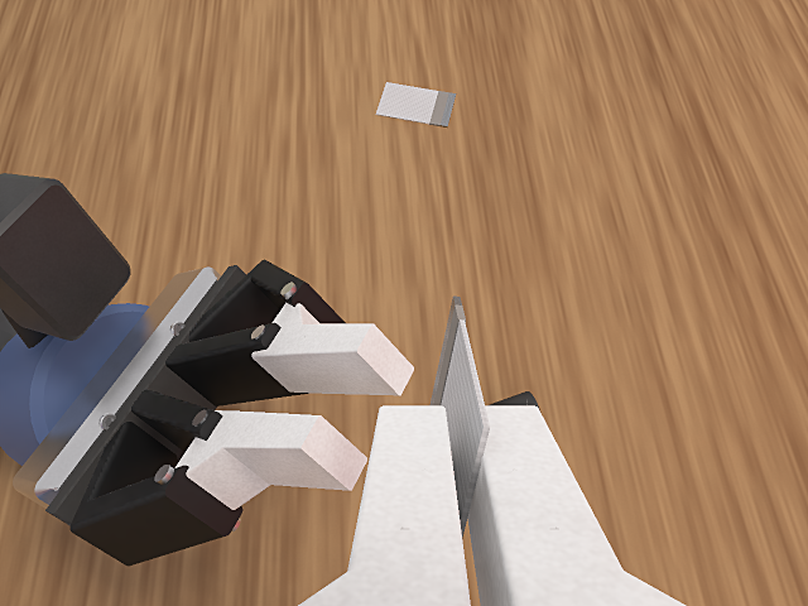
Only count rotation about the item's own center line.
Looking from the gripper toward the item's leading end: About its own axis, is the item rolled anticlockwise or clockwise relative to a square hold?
Clockwise
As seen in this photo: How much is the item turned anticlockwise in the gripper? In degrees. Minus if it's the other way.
-10
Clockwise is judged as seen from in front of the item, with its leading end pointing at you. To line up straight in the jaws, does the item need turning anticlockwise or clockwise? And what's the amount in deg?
Clockwise, 10°
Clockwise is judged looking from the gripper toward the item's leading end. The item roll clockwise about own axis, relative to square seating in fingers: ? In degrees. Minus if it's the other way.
10
